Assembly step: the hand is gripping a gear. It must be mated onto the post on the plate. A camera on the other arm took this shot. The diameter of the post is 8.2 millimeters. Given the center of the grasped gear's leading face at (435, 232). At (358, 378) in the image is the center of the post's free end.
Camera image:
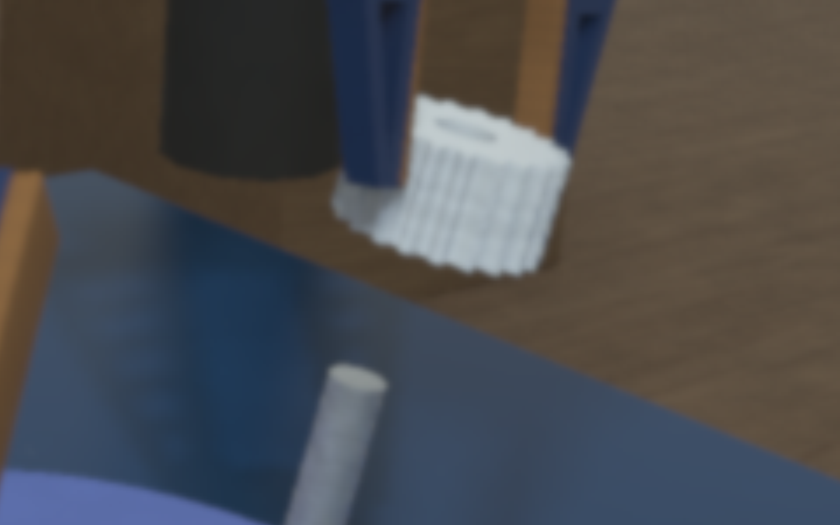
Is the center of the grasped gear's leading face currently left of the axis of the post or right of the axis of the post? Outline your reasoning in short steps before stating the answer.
Leading end at (435, 232), post at (358, 378)
Gap along the axis ≈ 22.3 mm
Pushed straight on, it lands at (392, 377)
Its miss has a component of 32.9 px right
Scale that way ≈ 7.09 px/mm
Offset = 32.9 / 7.09 = 4.6 mm
So: right
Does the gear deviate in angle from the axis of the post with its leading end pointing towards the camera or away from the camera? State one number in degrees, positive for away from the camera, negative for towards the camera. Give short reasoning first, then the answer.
Leading end at (435, 232)
10 mm back along its center line: (455, 165)
If it were straight, that would be at (455, 165)
The difference has a component of 0.0 px away from the camera
At about 1.66 px/mm, that's 0.0 / 1.66 = 0.0 mm
Its tail end leans asin(0.0 / 10) = 0° that way
So: 0
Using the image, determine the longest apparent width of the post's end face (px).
58 px
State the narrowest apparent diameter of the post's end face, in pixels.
19 px
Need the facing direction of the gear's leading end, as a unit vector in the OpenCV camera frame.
[-0.27, 0.94, 0.20]
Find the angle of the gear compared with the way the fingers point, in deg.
13°
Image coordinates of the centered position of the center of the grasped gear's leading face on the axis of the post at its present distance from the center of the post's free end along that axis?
(401, 231)
